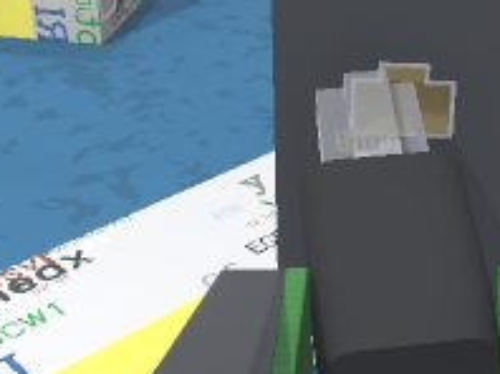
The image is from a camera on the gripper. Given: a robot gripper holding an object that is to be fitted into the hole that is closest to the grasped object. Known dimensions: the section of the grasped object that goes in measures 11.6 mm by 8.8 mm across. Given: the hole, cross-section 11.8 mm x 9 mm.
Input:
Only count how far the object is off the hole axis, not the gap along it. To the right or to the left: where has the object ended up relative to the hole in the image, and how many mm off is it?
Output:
To the left, 4.6 mm

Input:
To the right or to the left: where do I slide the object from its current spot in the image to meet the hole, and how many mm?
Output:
To the right, 4.6 mm

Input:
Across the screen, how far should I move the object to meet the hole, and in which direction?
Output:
4.6 mm to the right

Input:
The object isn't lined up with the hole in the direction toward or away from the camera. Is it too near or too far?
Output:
Too near

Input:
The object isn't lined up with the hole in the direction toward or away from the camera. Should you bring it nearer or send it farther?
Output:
Farther

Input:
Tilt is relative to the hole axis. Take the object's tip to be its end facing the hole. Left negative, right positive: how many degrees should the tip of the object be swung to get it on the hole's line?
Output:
8°

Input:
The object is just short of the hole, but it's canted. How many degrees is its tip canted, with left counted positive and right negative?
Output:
+8°

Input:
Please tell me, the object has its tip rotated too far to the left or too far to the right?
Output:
Too far to the left.

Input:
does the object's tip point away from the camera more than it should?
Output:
no

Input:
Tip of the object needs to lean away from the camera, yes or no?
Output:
Yes
